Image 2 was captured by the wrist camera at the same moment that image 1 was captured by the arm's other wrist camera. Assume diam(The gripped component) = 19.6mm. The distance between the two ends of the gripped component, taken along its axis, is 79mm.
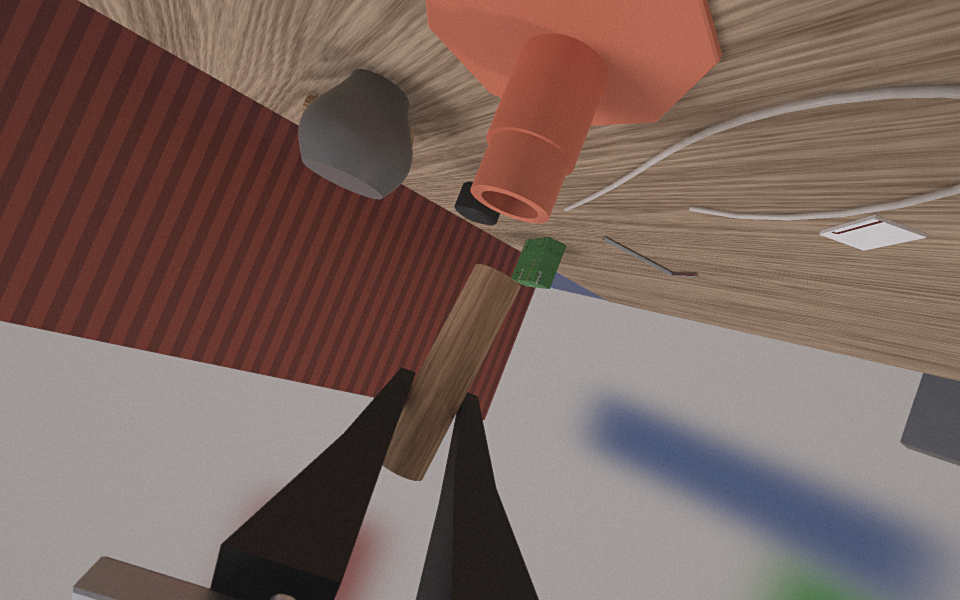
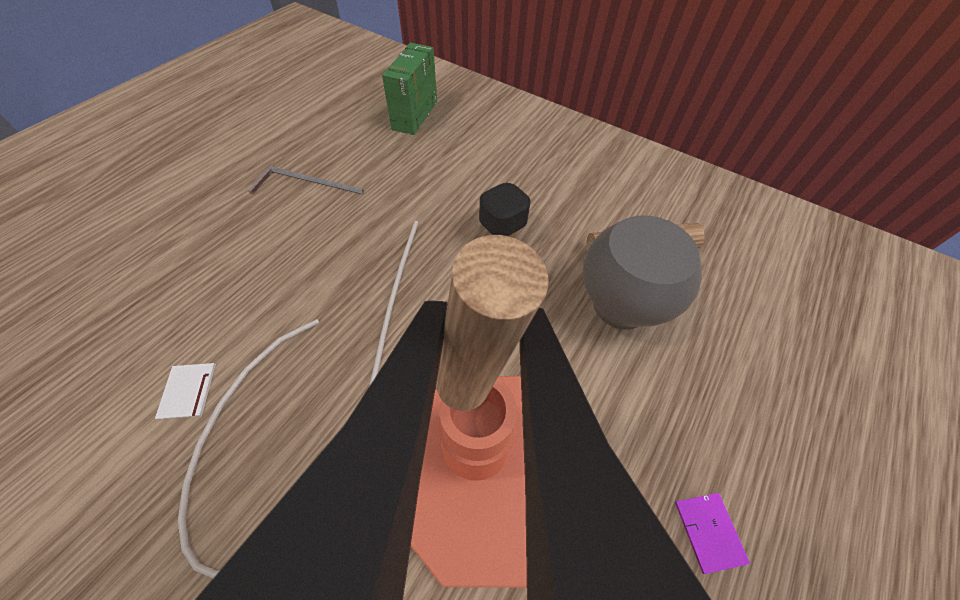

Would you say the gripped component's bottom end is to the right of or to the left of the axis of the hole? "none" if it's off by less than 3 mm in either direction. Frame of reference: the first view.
right
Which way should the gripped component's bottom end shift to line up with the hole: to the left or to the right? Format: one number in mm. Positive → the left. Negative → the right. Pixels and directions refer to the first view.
6.0
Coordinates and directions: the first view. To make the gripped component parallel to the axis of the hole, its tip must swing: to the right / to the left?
left
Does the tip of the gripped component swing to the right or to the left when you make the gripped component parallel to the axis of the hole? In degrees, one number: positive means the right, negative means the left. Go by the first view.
-6
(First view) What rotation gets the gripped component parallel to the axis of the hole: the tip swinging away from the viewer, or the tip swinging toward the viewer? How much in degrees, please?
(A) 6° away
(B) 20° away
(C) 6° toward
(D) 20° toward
C
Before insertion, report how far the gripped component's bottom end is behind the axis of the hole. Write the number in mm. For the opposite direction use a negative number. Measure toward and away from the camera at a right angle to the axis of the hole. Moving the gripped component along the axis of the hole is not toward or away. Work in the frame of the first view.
0.4
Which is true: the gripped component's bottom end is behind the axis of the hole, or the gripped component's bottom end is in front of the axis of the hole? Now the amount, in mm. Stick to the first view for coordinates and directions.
0.4 mm behind
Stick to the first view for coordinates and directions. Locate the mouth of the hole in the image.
(509, 205)
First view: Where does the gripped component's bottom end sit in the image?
(497, 276)
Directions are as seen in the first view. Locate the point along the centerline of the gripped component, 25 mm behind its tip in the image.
(468, 333)
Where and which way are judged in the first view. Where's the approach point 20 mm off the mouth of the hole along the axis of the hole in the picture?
(490, 252)
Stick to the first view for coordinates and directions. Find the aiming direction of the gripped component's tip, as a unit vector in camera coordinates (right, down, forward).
[0.46, -0.88, 0.15]
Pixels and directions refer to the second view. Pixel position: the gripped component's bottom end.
(463, 384)
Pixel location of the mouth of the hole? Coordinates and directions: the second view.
(478, 409)
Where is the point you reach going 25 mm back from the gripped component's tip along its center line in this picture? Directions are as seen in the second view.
(470, 362)
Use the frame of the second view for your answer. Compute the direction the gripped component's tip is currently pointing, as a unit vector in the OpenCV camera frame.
[-0.13, 0.46, 0.88]
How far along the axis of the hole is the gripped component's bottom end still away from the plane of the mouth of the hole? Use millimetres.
27.9 mm
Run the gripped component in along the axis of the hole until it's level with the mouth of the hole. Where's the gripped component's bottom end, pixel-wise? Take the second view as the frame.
(463, 408)
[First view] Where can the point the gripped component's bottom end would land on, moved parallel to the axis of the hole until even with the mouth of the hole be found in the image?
(523, 211)
